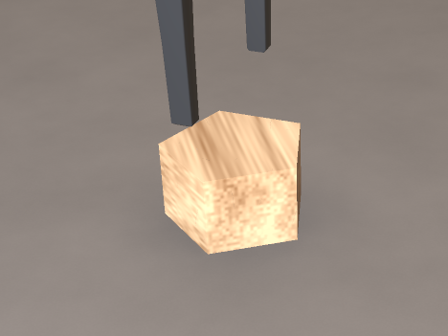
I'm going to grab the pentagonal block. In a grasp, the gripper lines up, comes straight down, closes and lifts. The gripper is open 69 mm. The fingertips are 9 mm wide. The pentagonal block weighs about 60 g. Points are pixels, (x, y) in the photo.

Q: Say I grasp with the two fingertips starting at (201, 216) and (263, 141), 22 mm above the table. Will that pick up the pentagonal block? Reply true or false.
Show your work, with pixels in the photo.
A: Way in: clear.
The fingers overlap it by 15 mm from their tips.
Width at the pads: 61 mm
Once gripped, the pads press on it head-on.
Weight: about 60 g
Center of mass: (237, 179), 4 mm horizontally from the middle of where it's gripped
The pads can hold that.
Answer: true
